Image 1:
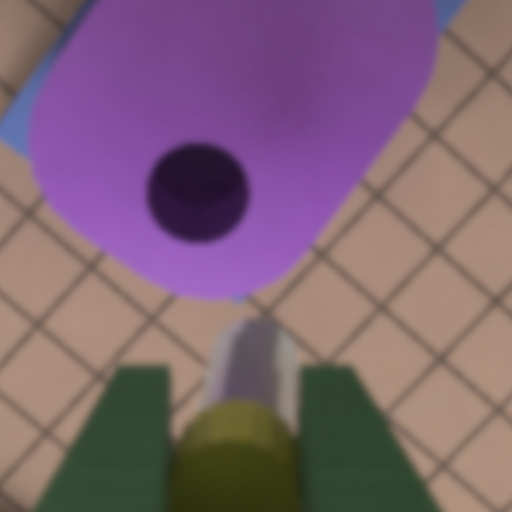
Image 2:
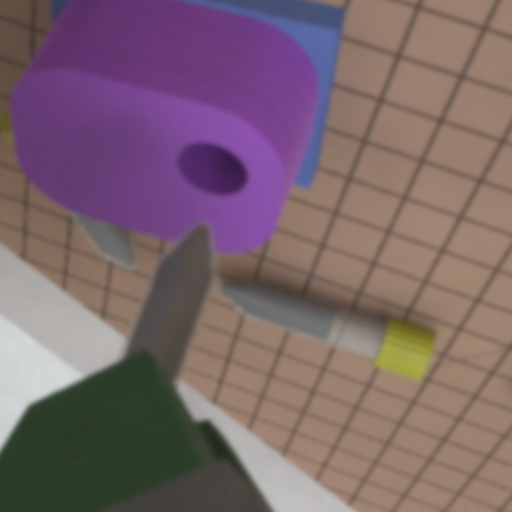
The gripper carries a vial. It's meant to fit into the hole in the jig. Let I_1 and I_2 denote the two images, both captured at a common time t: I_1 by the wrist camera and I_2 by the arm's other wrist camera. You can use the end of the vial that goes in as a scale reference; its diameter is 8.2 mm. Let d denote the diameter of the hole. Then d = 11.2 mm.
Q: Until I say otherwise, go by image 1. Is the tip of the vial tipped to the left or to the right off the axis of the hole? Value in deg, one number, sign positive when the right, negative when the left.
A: +4
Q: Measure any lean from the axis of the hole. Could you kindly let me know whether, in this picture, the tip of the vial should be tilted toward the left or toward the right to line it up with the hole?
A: The tip should be tilted toward the left.
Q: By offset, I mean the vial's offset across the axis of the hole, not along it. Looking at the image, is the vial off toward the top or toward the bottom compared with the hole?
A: It's off toward the bottom of the image.
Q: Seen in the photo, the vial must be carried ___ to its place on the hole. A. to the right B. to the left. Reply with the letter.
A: B
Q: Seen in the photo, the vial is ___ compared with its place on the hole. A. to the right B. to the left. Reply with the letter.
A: A
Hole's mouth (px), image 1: (197, 193)
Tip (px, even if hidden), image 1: (257, 337)
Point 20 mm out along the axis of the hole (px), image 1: (195, 240)
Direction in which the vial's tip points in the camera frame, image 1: [0.06, -0.22, 0.97]
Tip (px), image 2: (204, 224)
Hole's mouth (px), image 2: (212, 169)
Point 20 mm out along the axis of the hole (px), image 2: (167, 268)
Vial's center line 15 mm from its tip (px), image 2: (169, 315)
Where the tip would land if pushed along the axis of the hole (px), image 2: (246, 127)
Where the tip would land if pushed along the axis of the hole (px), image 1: (254, 283)
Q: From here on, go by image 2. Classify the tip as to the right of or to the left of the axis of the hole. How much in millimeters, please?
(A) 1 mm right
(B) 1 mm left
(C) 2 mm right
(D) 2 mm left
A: C
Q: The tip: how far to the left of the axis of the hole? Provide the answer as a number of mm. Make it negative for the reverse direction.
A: -2
